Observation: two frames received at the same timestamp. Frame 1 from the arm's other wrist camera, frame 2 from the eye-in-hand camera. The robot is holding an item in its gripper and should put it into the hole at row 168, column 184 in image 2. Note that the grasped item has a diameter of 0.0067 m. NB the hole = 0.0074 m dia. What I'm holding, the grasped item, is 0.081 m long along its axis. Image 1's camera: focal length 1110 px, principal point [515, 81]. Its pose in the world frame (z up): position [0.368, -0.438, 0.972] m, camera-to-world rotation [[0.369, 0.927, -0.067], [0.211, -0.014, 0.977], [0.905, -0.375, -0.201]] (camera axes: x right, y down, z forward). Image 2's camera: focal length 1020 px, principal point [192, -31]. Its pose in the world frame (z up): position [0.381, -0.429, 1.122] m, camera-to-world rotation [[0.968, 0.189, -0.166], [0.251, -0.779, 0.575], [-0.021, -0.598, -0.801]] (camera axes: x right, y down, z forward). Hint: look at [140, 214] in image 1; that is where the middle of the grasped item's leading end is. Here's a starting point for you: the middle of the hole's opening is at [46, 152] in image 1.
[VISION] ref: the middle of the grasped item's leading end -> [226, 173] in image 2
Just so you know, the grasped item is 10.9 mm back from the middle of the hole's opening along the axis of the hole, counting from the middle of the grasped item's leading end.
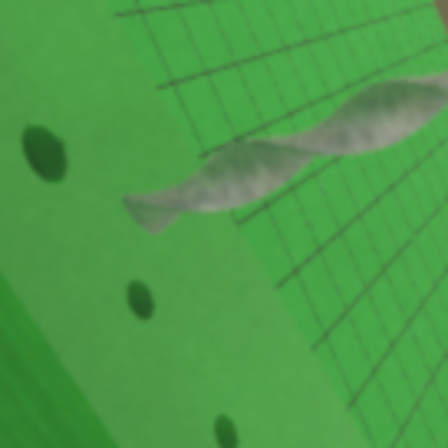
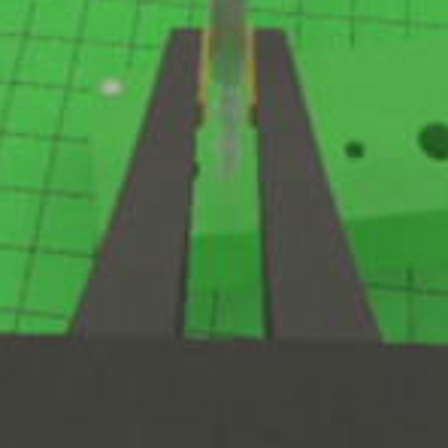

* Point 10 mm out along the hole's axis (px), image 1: [119, 120]
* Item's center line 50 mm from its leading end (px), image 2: [227, 58]

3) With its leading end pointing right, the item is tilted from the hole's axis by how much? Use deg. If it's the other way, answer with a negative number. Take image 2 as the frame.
0
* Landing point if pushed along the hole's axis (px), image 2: [225, 193]

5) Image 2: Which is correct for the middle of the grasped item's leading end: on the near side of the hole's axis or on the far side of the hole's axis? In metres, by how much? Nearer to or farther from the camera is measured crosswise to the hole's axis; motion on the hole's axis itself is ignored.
Near side, 0.007 m
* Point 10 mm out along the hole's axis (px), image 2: [183, 149]
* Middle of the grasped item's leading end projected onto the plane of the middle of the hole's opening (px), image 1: [58, 249]
